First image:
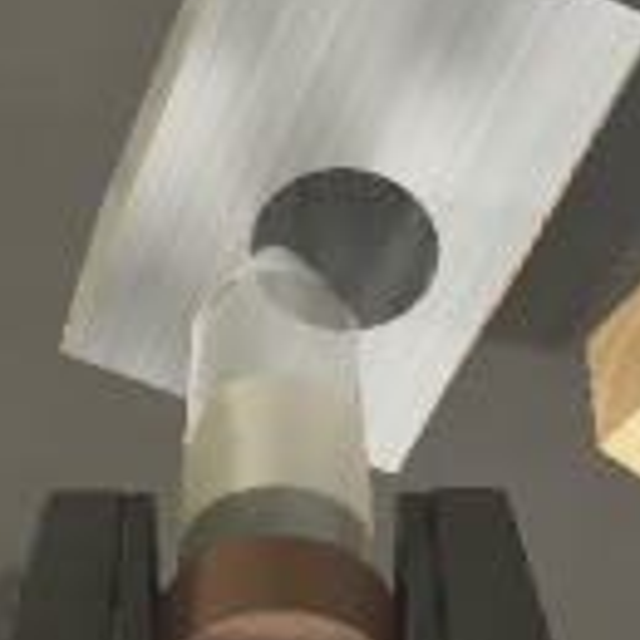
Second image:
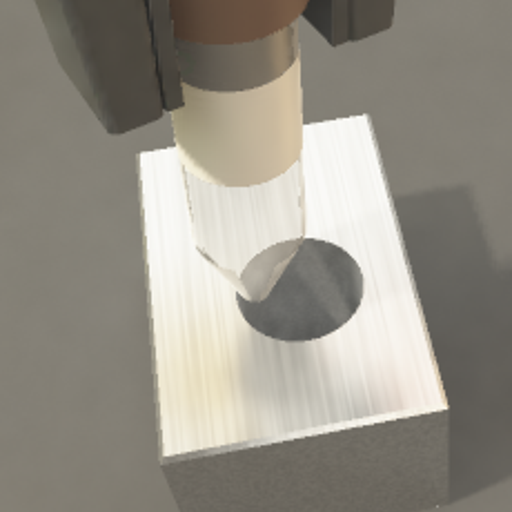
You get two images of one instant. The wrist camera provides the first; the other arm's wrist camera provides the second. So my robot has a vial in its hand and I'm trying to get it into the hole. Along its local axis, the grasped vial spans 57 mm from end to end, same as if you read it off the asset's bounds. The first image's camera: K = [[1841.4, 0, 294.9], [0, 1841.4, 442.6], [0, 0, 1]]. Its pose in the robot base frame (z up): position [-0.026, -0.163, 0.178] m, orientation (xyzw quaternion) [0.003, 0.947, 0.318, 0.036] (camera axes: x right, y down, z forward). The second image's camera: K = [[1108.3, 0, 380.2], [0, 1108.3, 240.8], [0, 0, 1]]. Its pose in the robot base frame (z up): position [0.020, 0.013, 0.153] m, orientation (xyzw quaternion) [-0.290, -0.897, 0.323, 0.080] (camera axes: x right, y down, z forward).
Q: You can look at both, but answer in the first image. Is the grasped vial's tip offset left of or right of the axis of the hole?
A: Left

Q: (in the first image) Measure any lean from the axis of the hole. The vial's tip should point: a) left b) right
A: b

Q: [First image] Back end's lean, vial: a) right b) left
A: a
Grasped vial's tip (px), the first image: (275, 262)
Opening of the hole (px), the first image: (344, 252)
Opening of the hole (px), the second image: (300, 288)
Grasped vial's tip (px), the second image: (255, 291)
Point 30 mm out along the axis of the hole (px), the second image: (274, 138)
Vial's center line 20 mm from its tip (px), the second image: (245, 189)
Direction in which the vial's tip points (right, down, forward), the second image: [-0.02, 0.66, 0.75]
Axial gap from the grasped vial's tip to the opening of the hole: 3.4 mm
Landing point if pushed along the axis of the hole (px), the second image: (258, 305)
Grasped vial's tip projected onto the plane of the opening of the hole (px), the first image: (277, 243)

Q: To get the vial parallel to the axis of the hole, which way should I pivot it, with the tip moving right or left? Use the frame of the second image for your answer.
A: Right

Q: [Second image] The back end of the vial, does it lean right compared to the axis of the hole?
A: Yes
